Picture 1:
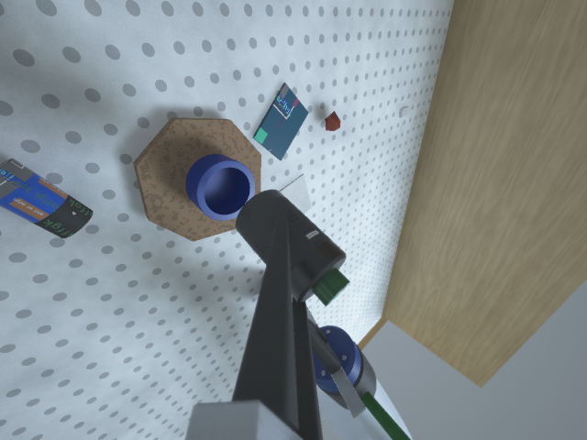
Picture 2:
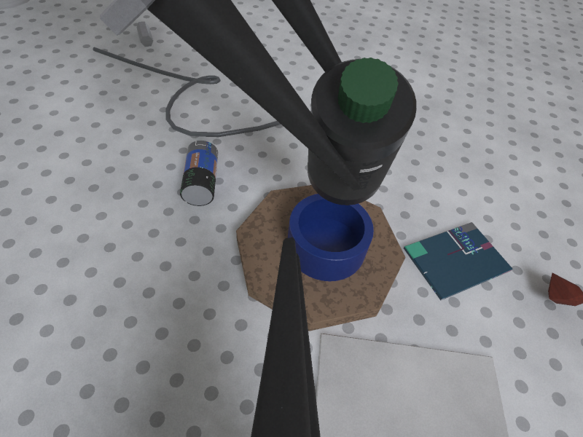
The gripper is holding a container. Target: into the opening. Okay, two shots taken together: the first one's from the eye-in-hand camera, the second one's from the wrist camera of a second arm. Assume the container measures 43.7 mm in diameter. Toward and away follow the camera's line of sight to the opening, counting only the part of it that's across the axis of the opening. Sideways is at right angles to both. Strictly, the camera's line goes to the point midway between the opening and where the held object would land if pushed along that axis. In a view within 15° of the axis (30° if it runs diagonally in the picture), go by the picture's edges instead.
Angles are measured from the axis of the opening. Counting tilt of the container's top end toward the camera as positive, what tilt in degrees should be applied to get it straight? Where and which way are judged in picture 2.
-21°
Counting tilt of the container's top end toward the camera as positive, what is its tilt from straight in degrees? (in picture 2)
21°
